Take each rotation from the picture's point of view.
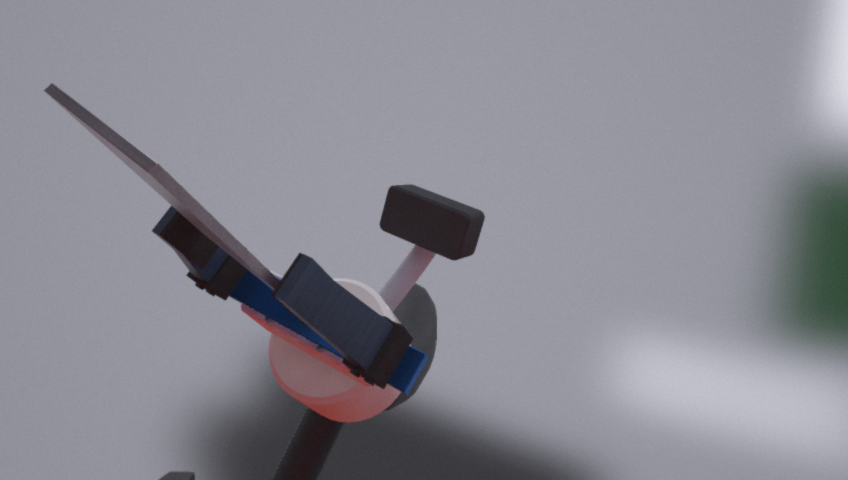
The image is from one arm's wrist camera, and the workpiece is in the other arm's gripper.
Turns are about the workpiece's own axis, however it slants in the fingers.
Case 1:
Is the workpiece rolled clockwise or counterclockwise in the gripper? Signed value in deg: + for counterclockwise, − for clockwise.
-9
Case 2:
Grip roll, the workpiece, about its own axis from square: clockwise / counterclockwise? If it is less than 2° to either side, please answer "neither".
clockwise
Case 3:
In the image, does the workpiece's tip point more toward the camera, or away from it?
toward
